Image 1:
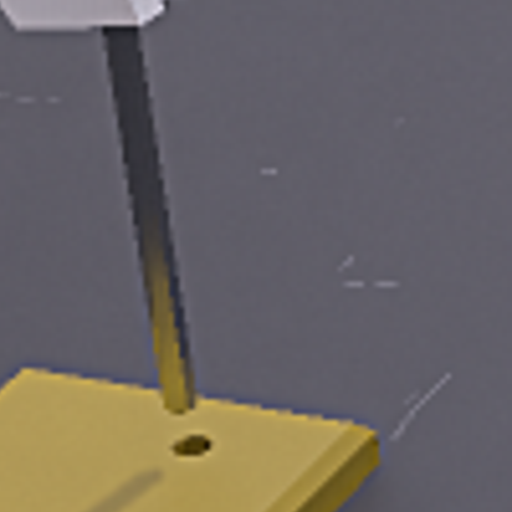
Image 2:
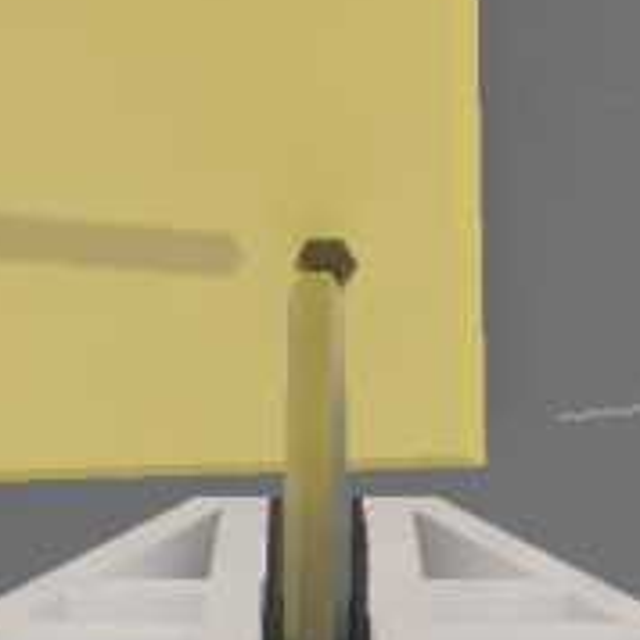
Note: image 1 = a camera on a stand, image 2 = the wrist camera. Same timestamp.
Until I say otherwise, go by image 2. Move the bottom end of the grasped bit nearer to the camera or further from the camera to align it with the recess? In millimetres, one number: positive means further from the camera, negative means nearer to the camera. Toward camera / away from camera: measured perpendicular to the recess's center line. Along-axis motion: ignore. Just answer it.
0.2

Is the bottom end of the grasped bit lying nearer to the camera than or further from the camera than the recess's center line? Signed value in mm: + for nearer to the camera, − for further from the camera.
0.2

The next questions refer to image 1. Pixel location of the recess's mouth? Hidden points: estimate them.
[192, 445]

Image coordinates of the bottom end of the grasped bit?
[181, 407]

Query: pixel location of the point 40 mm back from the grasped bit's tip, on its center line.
[124, 50]

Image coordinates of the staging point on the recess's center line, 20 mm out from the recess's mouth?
[164, 271]

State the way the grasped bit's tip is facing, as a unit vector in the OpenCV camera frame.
[0.05, 0.89, 0.44]

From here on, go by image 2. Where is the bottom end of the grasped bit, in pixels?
[316, 291]

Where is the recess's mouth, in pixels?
[323, 266]

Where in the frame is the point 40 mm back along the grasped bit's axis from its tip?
[316, 597]

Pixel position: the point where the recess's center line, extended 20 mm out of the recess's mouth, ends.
[324, 398]

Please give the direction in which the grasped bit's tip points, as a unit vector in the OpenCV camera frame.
[0.00, -0.42, 0.91]

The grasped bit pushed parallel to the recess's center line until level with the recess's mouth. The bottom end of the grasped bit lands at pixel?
[316, 263]

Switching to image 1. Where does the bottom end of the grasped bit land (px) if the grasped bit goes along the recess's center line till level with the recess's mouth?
[187, 447]
